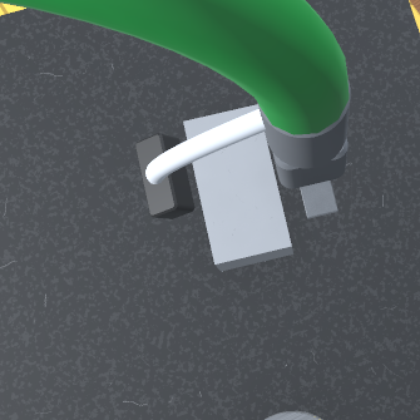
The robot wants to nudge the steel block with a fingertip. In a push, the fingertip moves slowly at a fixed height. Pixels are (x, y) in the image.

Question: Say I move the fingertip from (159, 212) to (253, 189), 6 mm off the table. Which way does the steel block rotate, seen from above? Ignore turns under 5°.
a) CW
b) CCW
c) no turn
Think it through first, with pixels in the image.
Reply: In the image, it goes mostly right.
The center of mass is at (239, 188). Projected to the push's height, it's at (241, 192).
The push's line passes through the center of mass.
Pushing right, through the center of mass, slides it with almost no turn.
Answer: c
